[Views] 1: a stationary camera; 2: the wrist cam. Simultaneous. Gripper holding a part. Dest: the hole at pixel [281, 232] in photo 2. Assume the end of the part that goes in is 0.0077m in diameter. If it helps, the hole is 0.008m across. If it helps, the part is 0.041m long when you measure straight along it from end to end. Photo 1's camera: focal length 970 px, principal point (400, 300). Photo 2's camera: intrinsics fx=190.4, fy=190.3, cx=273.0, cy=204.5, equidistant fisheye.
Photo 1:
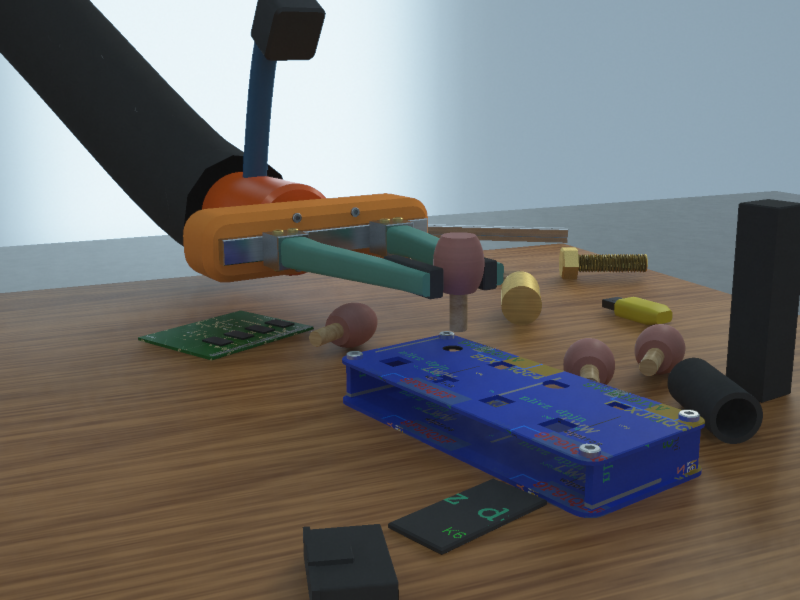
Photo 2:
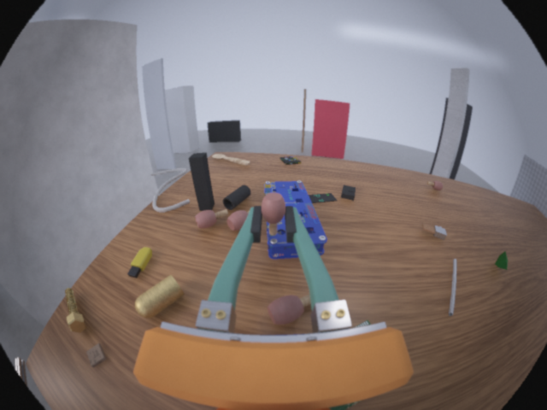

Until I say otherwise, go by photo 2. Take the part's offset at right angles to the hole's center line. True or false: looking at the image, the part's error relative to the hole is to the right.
False
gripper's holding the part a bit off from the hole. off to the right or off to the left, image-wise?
to the left
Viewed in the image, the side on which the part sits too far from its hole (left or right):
Left
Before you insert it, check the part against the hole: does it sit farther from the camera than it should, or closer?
Closer
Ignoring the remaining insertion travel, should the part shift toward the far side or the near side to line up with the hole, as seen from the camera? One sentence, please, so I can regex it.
It should shift toward the far side.
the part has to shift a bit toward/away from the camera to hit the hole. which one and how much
away, 8 mm
